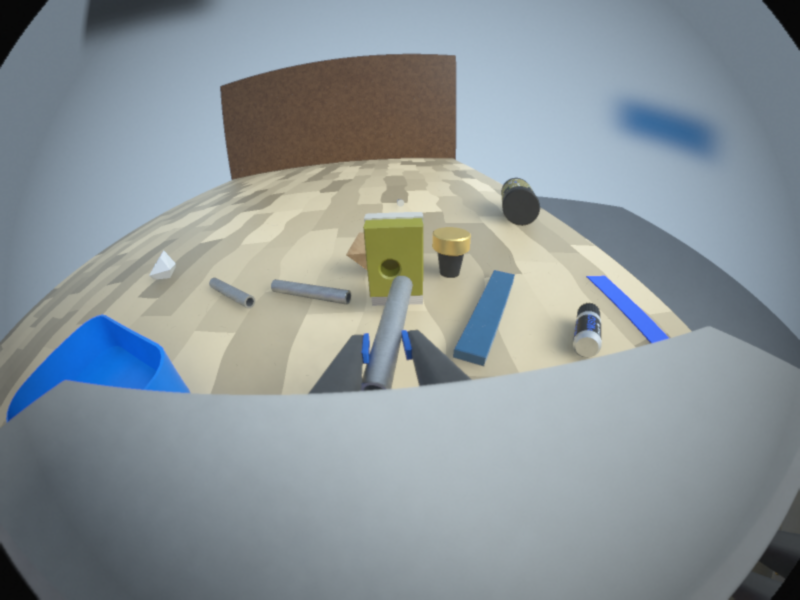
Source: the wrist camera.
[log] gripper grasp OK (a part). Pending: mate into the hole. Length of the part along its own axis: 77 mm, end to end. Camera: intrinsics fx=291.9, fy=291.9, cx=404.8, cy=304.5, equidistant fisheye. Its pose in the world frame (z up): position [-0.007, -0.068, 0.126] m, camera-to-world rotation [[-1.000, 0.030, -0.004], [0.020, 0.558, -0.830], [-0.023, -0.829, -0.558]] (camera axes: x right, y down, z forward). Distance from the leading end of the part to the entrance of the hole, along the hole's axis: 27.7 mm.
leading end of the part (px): [402, 284]
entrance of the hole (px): [390, 269]
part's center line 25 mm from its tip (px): [395, 309]
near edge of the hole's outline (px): [390, 260]
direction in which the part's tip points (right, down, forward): [0.12, -0.56, 0.82]
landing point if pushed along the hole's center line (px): [401, 263]
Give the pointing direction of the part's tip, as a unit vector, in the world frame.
[-0.14, -0.99, 0.00]
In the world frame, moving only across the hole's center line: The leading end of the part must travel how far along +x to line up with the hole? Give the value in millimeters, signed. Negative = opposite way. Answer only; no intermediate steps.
+7.8
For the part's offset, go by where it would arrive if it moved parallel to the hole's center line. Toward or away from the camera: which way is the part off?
Toward the camera
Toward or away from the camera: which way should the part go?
Away from the camera
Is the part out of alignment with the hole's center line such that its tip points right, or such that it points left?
right
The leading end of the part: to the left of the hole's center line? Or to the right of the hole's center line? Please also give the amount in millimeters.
right, 7.6 mm
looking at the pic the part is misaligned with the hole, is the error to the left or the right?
to the right
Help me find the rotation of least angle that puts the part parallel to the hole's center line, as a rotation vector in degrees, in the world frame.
[0, 0, 8]
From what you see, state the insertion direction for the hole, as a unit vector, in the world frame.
[0.00, -1.00, 0.00]
